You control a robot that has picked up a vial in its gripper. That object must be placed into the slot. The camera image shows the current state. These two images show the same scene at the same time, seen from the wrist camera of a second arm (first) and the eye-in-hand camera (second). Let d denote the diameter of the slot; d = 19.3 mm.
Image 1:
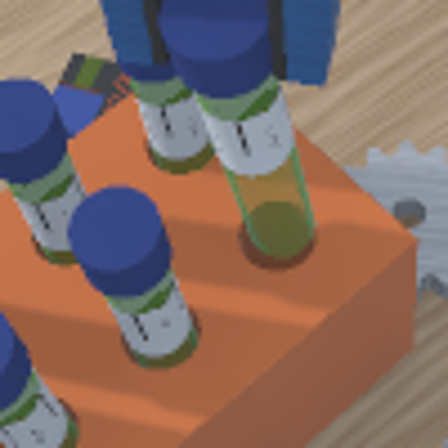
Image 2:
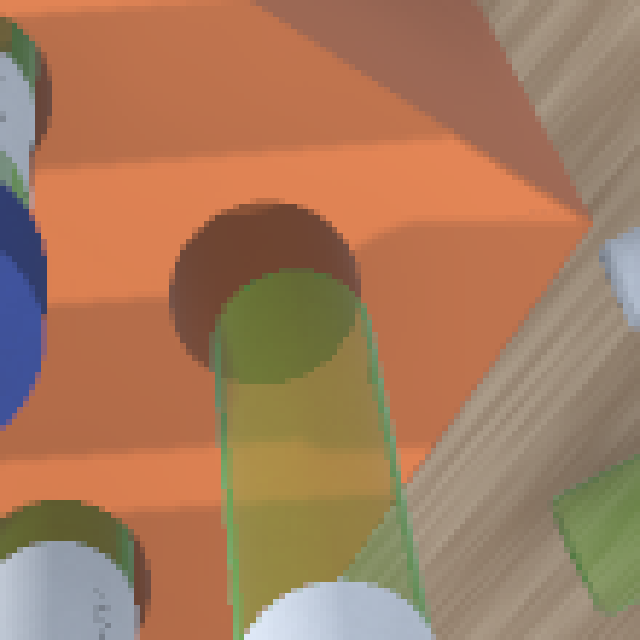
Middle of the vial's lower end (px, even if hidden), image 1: [282, 227]
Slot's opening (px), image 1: [277, 235]
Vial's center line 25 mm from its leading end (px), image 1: [268, 184]
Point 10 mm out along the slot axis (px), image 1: [274, 215]
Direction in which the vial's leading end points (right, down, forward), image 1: [0.03, 0.41, 0.91]
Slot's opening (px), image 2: [265, 293]
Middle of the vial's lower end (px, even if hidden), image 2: [292, 338]
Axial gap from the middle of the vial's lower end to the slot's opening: 7.3 mm
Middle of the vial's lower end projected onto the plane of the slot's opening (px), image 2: [285, 305]
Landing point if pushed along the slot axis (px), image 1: [284, 241]
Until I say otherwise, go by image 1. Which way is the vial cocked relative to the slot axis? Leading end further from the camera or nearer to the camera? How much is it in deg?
5 deg further
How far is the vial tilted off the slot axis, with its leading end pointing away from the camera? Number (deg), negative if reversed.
+5
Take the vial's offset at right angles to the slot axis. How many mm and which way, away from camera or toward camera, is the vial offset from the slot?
2.1 mm toward the camera.
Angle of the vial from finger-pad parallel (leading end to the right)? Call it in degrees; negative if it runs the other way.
+1
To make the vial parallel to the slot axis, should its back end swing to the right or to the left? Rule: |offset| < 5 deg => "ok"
ok
